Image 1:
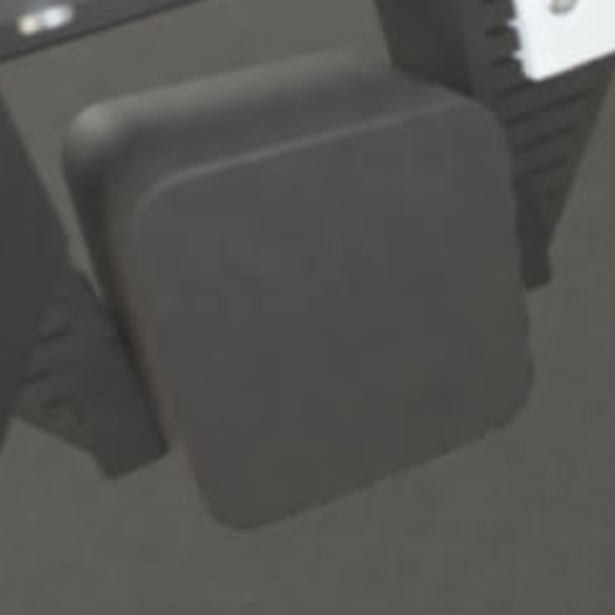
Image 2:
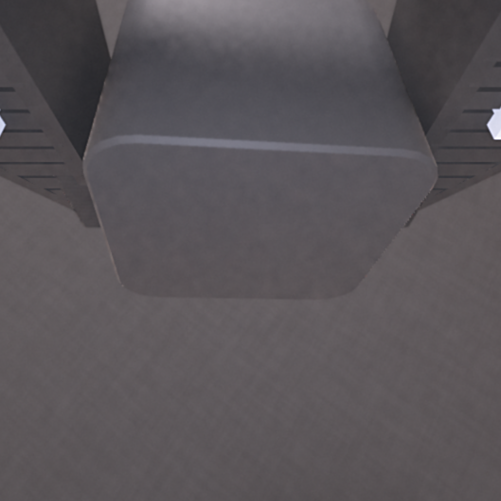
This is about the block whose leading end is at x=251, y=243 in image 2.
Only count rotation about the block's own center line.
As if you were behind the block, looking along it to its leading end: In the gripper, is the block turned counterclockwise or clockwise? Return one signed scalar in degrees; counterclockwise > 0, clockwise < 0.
6
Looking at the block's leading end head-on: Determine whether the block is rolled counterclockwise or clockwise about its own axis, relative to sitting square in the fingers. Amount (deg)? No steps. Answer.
Clockwise, 6 deg
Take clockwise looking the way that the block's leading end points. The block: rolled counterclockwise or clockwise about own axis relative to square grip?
Counterclockwise
